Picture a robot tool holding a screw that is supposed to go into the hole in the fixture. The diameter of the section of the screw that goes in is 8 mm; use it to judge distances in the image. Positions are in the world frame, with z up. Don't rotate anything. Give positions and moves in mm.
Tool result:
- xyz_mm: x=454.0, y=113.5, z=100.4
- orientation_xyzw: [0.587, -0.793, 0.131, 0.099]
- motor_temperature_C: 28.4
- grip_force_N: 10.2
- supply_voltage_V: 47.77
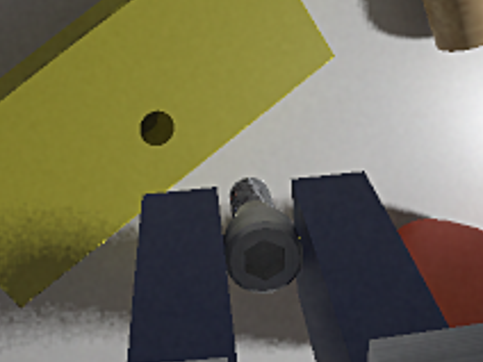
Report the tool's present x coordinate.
454.0
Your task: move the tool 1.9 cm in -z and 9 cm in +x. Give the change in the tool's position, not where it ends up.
x=90.0, y=0.0, z=-19.0
